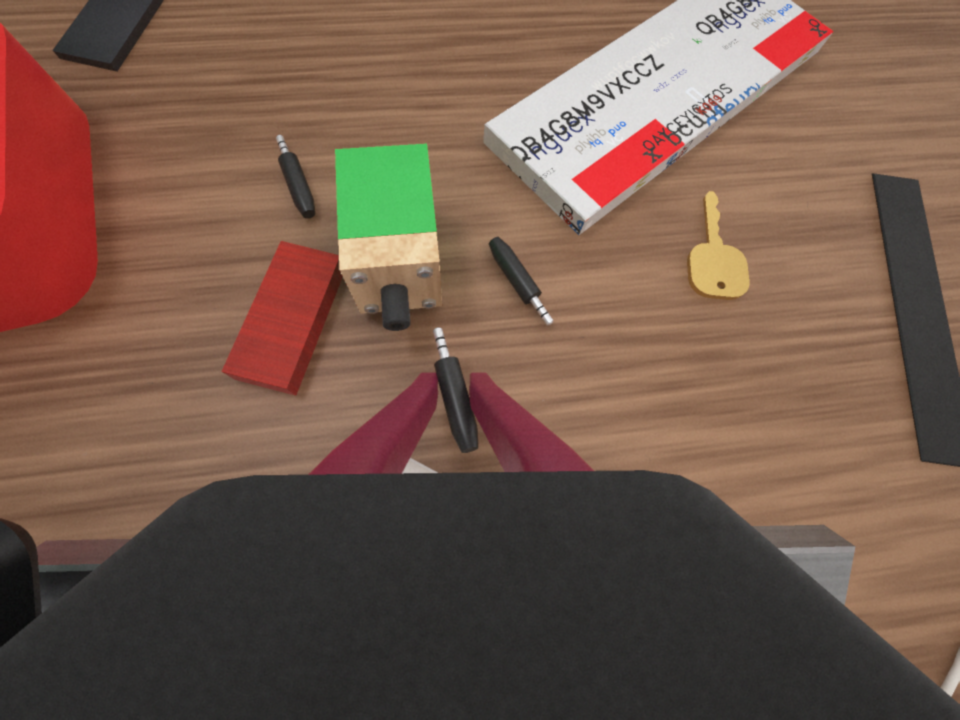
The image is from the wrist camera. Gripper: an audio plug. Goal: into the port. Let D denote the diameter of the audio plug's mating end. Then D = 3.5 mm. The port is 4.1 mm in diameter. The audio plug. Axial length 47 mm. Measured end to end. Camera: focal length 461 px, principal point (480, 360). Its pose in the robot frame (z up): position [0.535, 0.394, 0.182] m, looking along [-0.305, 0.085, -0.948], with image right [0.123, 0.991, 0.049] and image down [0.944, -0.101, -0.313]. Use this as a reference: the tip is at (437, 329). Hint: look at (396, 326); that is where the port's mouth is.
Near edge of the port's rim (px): (396, 323)
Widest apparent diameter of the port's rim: 11 px
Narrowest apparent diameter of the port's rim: 4 px
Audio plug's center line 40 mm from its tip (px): (464, 431)
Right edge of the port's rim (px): (402, 325)
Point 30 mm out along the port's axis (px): (402, 404)
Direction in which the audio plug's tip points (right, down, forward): [-0.27, -0.88, 0.40]
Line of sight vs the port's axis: 67 degrees
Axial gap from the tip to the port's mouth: 4.0 mm
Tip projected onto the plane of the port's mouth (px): (436, 319)

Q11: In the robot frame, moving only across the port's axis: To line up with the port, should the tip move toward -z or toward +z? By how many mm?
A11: -z, 2.9 mm

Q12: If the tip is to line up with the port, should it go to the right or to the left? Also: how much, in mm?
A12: Left, 14.8 mm

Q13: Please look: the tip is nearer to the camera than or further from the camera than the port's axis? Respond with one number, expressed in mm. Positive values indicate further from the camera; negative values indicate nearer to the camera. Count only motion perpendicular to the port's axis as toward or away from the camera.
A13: -3.6

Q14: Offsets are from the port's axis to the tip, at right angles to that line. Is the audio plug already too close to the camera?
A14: Yes

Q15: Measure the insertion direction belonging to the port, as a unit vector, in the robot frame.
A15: [-1.00, 0.00, 0.00]

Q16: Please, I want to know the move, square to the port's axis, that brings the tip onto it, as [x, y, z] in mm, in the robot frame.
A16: [0.0, -14.9, -2.9]

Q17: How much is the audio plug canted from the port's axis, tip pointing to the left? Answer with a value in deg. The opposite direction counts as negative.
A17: 8

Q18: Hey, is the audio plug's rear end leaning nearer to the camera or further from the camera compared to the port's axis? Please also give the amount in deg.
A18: Nearer, 7 degrees

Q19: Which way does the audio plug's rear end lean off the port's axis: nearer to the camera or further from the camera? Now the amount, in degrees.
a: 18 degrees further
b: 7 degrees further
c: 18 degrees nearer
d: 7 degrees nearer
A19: d

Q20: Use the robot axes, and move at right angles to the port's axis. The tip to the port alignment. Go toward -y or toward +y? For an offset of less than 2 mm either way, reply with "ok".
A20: -y
